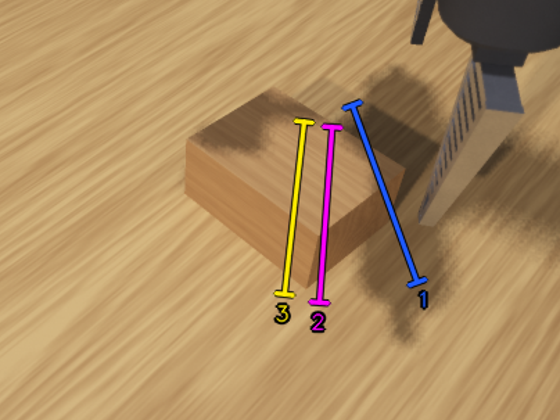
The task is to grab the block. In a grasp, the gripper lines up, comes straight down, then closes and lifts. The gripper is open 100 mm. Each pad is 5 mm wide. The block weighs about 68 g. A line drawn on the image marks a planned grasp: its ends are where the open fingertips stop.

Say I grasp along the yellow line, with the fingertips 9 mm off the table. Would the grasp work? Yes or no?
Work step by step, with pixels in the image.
Open fingertips: (284, 294) and (304, 121)
Way in: clear.
The fingers overlap it by 23 mm from their tips.
Width at the pads: 67 mm
Once gripped, the pads press on it about 30° from head-on.
Weight: about 68 g
Center of mass: (288, 181), 5 mm horizontally from the middle of where it's gripped
The pads can hold that.
Answer: Yes
